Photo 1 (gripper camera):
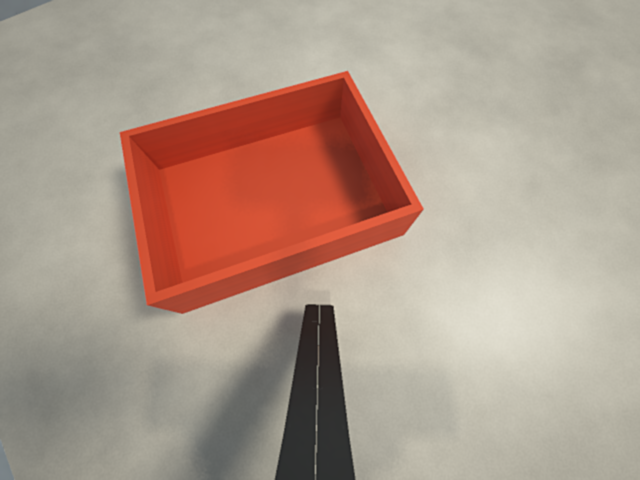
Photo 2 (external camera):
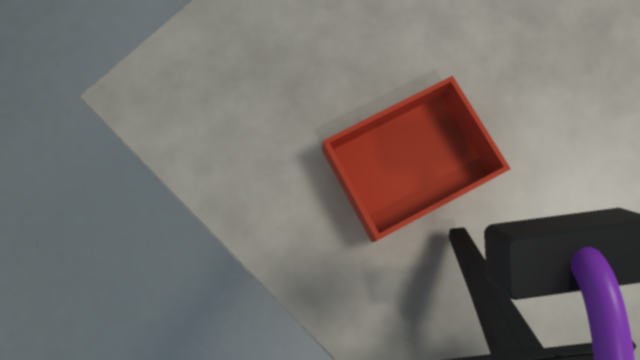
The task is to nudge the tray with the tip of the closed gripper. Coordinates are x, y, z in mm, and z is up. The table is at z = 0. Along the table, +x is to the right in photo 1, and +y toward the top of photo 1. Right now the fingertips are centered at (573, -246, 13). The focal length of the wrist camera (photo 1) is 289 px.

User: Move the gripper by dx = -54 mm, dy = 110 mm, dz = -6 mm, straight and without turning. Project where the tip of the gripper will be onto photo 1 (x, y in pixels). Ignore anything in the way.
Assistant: (229, 124)

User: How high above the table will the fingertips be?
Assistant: 7 mm

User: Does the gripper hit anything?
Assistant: Yes.

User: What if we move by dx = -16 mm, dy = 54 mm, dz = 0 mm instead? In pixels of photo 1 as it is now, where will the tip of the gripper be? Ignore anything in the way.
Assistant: (287, 202)

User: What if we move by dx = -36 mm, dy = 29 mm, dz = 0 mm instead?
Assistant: (245, 249)

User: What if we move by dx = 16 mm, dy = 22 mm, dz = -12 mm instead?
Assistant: (350, 270)

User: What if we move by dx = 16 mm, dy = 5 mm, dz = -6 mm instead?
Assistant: (352, 300)
